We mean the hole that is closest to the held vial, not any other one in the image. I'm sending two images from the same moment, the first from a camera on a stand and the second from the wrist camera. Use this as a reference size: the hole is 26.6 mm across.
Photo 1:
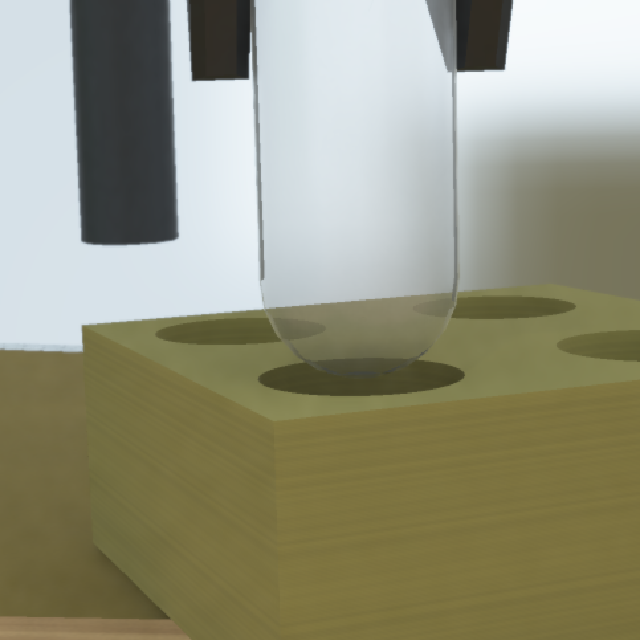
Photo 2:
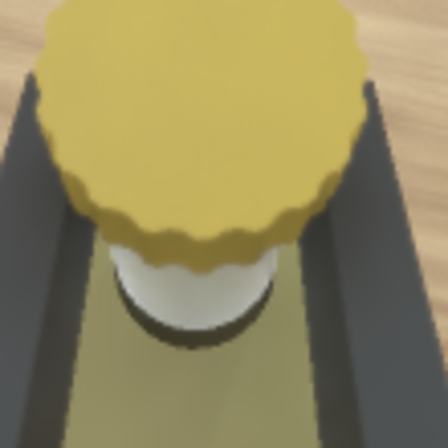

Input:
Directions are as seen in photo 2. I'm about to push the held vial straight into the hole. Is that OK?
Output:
Yes. It's lined up and straight, so guide it straight in.
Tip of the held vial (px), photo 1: (361, 375)
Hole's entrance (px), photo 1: (360, 375)
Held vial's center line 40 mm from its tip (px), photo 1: (353, 59)
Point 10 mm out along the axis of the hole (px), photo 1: (359, 299)
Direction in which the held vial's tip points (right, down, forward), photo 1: [0.04, 0.99, 0.16]
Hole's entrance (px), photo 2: (194, 259)
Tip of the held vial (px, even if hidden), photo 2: (194, 257)
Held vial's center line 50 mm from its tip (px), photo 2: (198, 159)
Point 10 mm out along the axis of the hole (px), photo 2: (195, 244)
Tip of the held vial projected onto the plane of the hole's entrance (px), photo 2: (194, 257)
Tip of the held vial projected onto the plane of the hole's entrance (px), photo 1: (361, 376)
